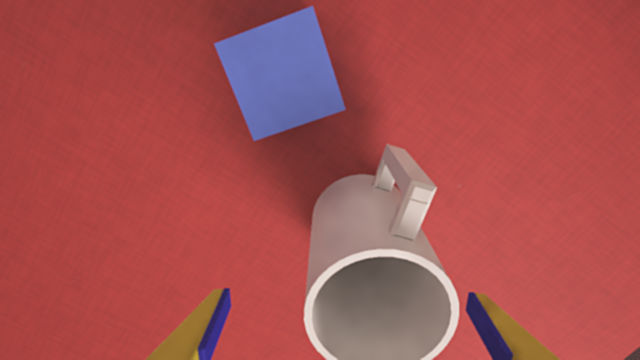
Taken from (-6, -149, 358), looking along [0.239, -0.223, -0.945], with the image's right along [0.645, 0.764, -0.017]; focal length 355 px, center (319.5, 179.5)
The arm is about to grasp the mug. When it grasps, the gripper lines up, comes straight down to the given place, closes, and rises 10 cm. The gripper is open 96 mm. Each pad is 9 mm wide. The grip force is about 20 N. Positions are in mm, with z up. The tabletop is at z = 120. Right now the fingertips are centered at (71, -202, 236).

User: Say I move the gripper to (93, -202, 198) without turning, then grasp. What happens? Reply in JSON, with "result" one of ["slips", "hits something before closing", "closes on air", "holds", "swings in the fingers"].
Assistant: {"result": "holds"}

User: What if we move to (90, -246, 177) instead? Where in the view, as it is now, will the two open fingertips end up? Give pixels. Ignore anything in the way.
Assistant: (226, 293) and (385, 295)

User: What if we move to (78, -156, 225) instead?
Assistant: (327, 232) and (560, 235)
